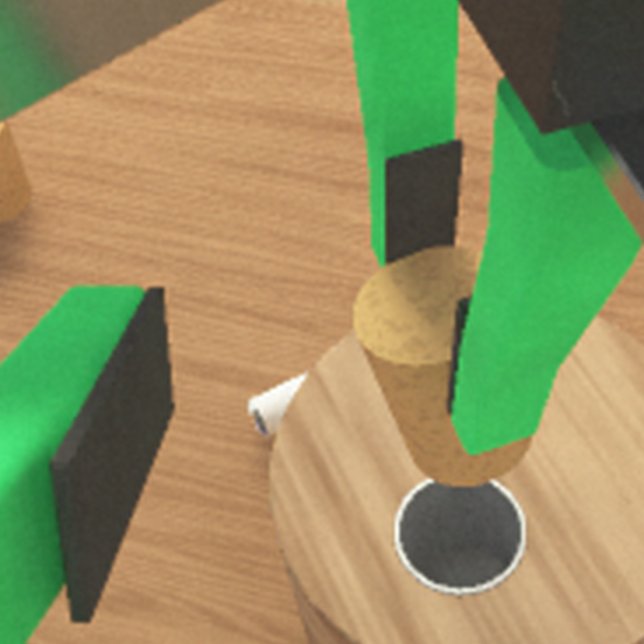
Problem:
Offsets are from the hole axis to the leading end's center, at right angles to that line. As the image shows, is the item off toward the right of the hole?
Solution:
Yes
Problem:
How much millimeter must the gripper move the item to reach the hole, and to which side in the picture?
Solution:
3 mm to the left
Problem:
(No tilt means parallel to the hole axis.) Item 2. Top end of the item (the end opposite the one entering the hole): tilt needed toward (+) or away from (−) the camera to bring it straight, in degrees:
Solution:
7°
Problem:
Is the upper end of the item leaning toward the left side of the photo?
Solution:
Yes
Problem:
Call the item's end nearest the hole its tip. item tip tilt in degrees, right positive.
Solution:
10
